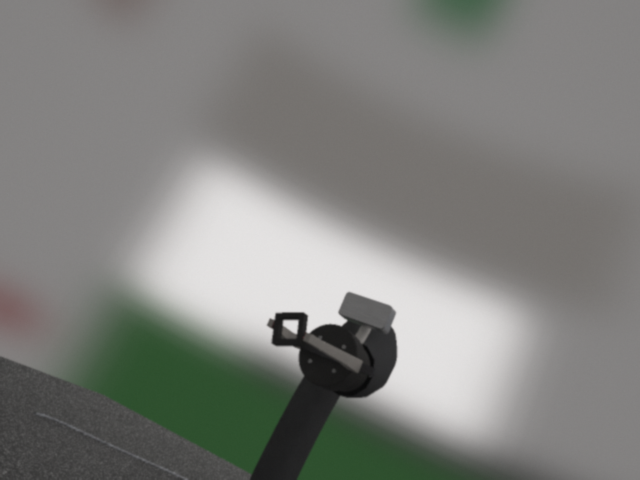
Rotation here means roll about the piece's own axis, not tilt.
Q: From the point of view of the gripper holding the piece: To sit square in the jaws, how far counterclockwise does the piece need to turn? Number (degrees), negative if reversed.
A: 19
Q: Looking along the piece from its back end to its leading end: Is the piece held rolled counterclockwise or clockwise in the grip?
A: Clockwise
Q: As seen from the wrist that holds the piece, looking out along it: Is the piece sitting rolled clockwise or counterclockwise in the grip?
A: Clockwise
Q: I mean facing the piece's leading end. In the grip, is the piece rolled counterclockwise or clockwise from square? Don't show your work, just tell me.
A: Counterclockwise
